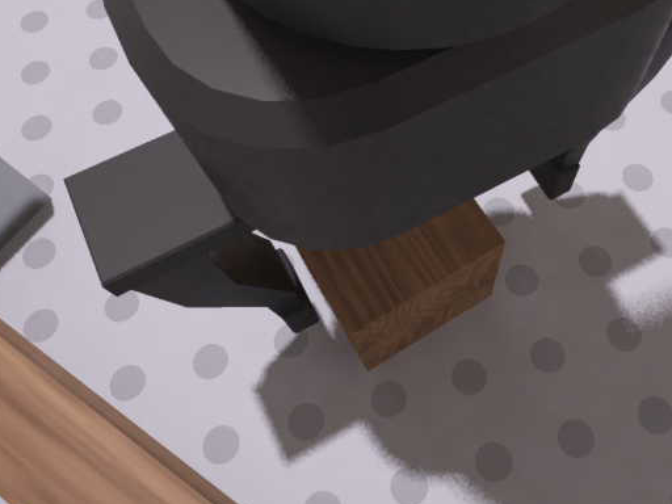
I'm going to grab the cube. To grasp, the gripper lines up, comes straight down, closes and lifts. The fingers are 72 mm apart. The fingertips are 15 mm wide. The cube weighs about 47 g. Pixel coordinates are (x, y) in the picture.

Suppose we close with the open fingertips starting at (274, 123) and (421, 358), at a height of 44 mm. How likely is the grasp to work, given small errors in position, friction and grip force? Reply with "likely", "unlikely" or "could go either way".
could go either way
